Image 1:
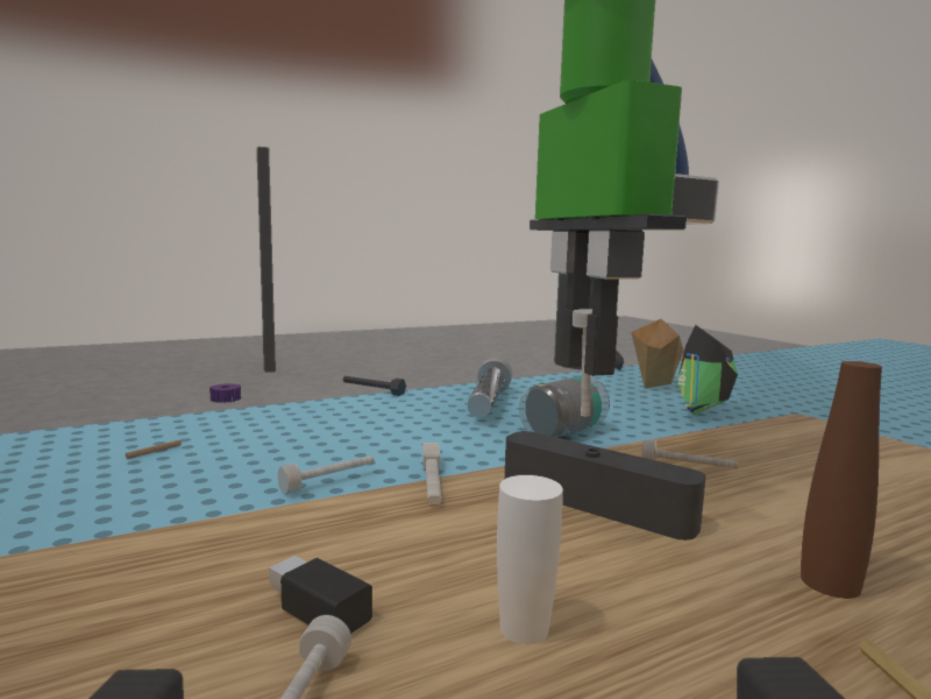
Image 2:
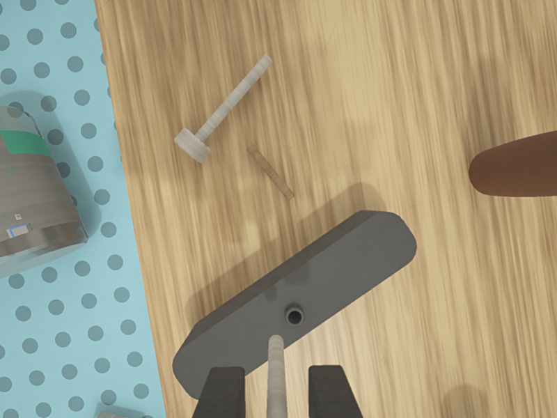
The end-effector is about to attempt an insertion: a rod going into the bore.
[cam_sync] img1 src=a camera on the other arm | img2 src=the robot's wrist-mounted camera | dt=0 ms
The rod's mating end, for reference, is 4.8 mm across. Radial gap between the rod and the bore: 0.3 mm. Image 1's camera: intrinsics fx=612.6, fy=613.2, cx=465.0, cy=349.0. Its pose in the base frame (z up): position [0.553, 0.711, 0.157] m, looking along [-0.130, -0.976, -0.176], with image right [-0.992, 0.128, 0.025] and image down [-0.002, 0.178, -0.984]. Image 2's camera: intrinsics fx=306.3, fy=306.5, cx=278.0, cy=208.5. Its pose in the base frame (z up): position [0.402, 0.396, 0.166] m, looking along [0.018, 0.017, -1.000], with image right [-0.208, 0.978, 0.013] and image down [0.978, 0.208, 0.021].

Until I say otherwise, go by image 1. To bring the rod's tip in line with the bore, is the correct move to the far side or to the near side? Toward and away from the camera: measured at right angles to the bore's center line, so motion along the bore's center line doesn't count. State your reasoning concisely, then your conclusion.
Image 1: tip at [585, 415], bore at [592, 450]
Image 2: tip at [276, 342], bore at [294, 317]
Let g be the gap along the axis, d the offset away from image 1's camera, and s the offset to the right in image 1
s ≈ -5.0 mm
In image 1 it looks 18.2 mm out along the axis: 0.95 g + 0.32 d = 18.2
In image 2 it looks -7.4 mm across the axis (right is positive): -0.75 d + 0.66 s = -7.4
Solving: g = 17.3 mm, d = 5.5 mm
Answer: Near side
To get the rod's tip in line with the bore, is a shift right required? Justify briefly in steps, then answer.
Tip at [585, 415], bore at [592, 450]
Gap along the axis ≈ 17.4 mm
Pushed straight in, it lands at [583, 446]
Its miss has a component of 9.6 px left
Scale that way ≈ 1.91 px/mm
Offset = 9.6 / 1.91 = 5.0 mm
Answer: Yes
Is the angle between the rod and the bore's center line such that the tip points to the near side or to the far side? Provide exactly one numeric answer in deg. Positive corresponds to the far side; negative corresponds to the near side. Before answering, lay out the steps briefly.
If it were straight, the rod would be seen about 74° from end-on
It's seen about 73° from end-on
Its tail end leans 74 - 73 = 1° to the near side, so its tip points to the far side
Answer: +1
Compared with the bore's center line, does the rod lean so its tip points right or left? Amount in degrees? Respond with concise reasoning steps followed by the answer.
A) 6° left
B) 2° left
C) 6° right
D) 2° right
Tip at [585, 415]
50 mm back along its center line: [587, 322]
If it were straight, that would be at [591, 322]
The difference has a component of 3.3 px left
At about 1.96 px/mm, that's 3.3 / 1.96 = 1.7 mm
Its tail end leans asin(1.7 / 50) = 2° that way, so its tip points right
Answer: D
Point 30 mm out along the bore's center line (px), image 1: [596, 395]
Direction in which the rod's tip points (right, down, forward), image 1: [0.01, 0.98, 0.19]
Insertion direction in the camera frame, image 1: [-0.03, 0.98, 0.18]
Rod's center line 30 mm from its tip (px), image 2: [276, 406]
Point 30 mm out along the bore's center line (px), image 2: [301, 356]
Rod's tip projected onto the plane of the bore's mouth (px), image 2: [275, 321]
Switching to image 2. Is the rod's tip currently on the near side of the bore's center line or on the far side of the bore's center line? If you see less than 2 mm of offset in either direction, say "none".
none
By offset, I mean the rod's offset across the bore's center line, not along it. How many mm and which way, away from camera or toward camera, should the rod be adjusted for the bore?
0.8 mm toward the camera.
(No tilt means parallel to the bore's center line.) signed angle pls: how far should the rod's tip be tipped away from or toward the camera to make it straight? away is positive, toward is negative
+2°
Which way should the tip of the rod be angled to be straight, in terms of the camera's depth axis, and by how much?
Away from the camera, 2°
